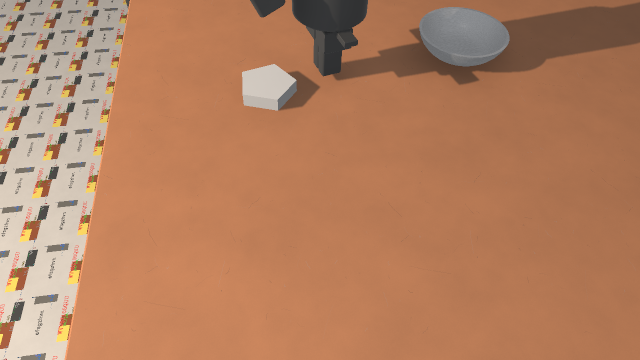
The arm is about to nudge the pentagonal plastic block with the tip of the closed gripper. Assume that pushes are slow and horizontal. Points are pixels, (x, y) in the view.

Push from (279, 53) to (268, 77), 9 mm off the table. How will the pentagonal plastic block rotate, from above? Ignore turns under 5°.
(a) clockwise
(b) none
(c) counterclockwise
b
